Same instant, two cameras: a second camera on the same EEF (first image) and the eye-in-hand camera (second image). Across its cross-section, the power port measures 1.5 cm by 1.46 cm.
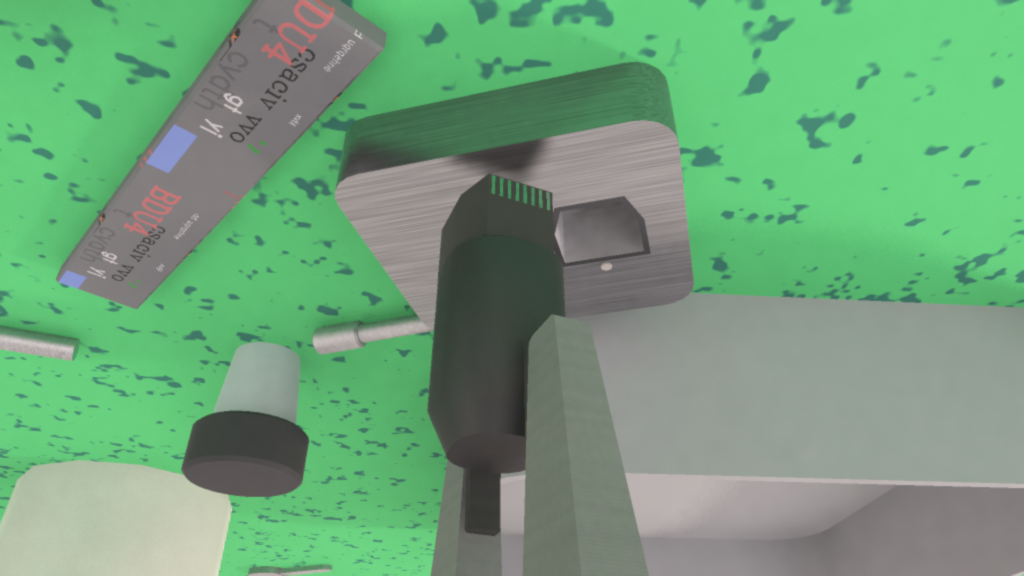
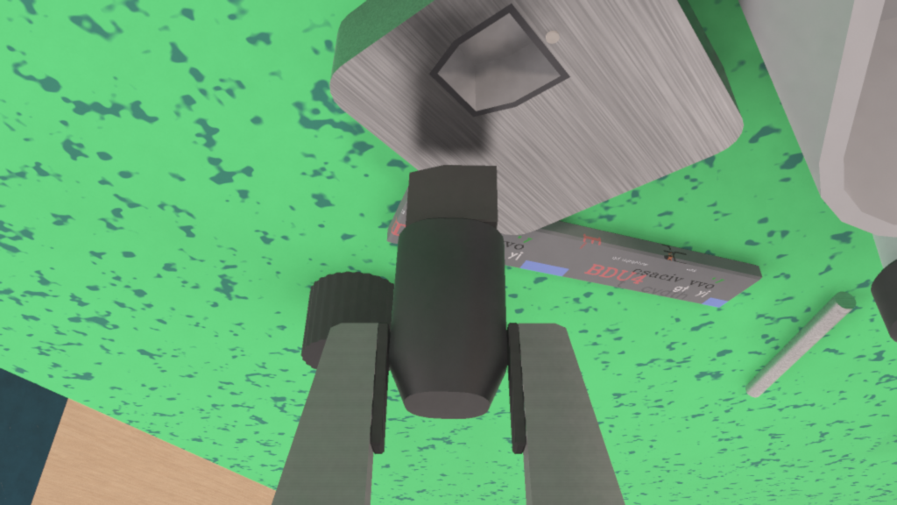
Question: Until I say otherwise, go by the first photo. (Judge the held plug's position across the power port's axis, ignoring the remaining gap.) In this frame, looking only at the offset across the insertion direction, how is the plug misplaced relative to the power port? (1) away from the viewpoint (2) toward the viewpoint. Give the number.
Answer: 2
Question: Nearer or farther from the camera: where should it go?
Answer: farther
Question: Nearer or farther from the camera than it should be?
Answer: nearer
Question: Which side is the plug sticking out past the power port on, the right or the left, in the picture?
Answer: left
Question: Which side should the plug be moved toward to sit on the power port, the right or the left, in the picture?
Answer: right
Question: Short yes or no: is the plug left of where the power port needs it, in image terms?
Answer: Yes
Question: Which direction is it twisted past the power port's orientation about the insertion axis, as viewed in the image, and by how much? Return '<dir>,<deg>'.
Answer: clockwise,38
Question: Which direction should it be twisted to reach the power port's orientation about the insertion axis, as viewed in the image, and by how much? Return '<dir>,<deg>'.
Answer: counterclockwise,38
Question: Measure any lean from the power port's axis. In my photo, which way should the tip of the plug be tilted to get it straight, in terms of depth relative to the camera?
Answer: Toward the camera
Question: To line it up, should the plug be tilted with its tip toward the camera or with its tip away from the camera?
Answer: Tilt it 2° with its tip toward the camera.
